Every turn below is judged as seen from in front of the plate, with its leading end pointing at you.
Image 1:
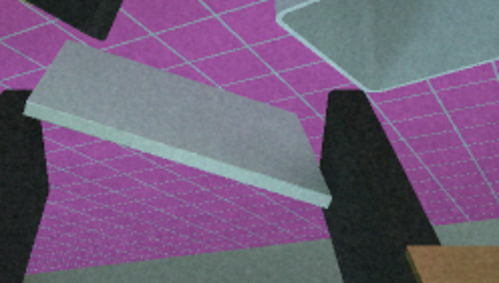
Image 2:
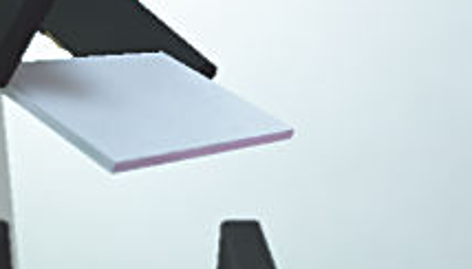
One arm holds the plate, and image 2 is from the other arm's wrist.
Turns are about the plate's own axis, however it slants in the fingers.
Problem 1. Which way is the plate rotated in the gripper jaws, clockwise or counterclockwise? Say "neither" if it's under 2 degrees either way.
counterclockwise

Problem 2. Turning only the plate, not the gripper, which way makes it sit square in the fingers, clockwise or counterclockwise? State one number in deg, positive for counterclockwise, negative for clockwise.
-19
